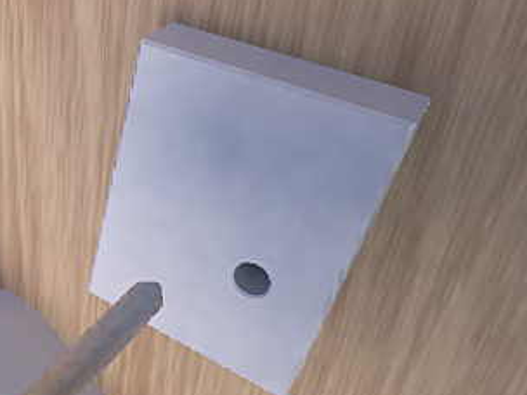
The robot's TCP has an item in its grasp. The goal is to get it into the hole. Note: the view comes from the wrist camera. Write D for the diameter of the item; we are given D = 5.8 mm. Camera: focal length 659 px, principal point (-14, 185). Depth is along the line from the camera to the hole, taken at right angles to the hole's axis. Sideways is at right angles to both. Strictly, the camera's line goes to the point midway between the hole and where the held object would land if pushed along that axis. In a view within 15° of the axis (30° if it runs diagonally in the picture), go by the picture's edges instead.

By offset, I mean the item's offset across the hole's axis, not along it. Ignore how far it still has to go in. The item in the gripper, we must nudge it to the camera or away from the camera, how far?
Away from the camera, 6 mm.
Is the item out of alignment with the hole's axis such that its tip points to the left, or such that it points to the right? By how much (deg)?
0 deg
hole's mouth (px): (250, 280)
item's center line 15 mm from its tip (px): (112, 332)
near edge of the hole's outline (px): (260, 269)
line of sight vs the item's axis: 41 deg
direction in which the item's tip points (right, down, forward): [0.63, -0.37, 0.68]
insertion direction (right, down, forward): [0.63, -0.37, 0.68]
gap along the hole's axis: 27 mm
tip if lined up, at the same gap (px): (193, 354)
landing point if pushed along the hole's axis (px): (218, 222)
